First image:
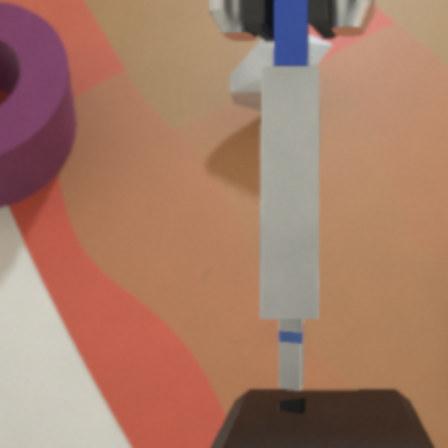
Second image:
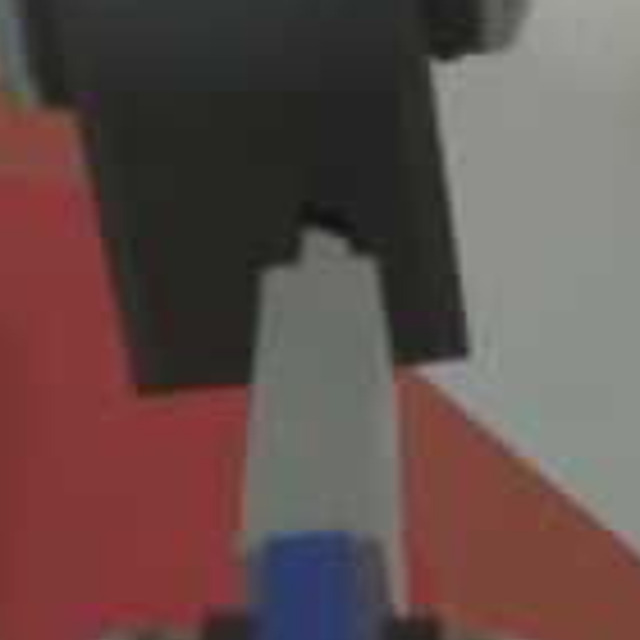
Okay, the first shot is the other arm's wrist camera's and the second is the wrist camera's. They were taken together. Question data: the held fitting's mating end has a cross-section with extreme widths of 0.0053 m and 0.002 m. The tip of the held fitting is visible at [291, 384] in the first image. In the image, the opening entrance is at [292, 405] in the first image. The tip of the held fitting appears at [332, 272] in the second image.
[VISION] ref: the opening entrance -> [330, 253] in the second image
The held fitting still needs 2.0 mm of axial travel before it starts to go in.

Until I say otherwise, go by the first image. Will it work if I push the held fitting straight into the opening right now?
Yes. It's lined up and straight, so guide it straight in.
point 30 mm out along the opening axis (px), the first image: [293, 74]
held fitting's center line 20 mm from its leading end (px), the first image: [291, 162]
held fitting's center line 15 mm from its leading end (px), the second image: [329, 436]
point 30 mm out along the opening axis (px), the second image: [323, 629]
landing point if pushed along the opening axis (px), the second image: [332, 254]
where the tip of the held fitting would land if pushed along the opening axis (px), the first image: [291, 405]
